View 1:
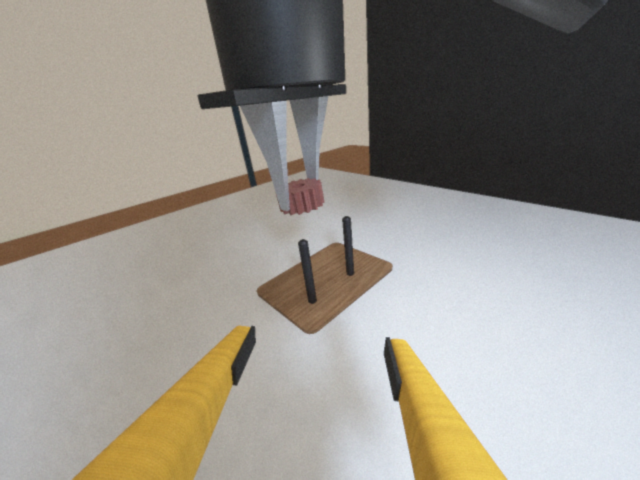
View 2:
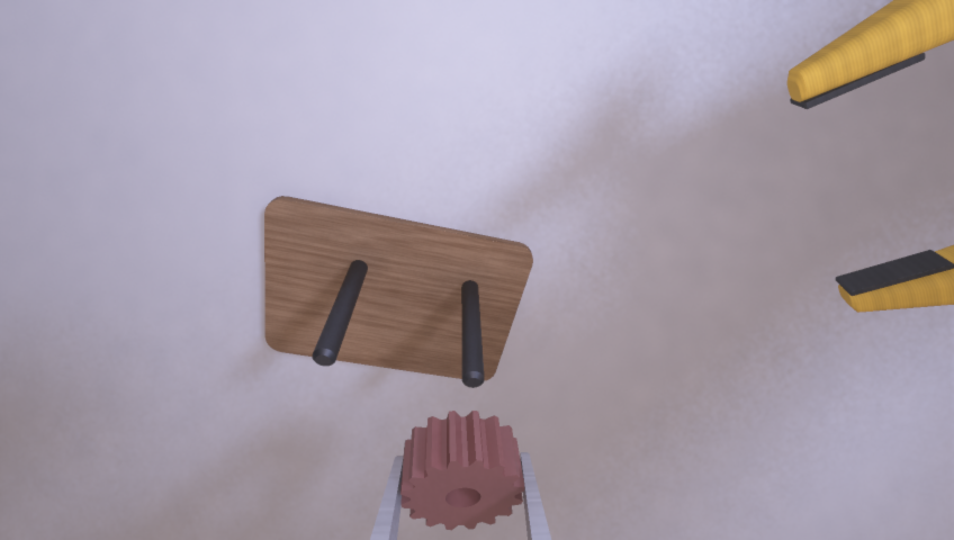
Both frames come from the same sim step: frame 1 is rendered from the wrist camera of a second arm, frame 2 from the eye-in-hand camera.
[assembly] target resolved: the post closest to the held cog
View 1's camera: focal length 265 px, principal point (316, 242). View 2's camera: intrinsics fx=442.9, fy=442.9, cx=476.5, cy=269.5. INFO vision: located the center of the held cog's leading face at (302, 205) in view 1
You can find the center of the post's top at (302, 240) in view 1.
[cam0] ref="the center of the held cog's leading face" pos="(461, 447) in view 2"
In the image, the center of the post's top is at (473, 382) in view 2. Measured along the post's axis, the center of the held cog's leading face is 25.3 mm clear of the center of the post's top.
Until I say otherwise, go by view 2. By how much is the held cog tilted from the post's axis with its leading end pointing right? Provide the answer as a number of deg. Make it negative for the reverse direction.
-2
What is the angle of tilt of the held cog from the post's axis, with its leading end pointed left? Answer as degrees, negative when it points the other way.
2
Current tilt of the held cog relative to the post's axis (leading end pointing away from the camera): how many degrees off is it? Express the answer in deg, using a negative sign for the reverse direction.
-3
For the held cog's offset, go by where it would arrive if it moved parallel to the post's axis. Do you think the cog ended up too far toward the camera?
Yes
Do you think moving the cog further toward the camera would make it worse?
Yes
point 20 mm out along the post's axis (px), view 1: (298, 214)
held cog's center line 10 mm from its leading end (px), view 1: (299, 191)
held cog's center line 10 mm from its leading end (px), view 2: (462, 482)
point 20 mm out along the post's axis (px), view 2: (475, 434)
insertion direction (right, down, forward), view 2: [-0.03, -0.51, 0.86]
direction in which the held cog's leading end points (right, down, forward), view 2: [-0.07, -0.55, 0.83]
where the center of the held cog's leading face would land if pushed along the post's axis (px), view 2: (460, 379)
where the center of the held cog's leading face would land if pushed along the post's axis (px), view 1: (307, 238)
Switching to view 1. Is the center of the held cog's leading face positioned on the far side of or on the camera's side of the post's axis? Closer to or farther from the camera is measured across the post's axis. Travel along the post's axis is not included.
far side
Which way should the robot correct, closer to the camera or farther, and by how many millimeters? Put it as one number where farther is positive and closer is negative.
-2.1 mm
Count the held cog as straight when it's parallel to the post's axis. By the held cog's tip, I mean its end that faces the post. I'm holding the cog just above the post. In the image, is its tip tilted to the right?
Yes
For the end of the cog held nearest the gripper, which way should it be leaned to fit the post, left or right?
right
